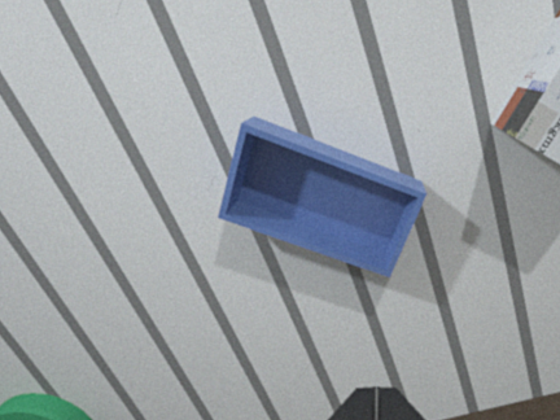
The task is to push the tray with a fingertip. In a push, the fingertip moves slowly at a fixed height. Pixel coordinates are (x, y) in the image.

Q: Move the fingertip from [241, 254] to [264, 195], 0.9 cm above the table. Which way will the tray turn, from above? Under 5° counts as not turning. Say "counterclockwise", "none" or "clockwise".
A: clockwise
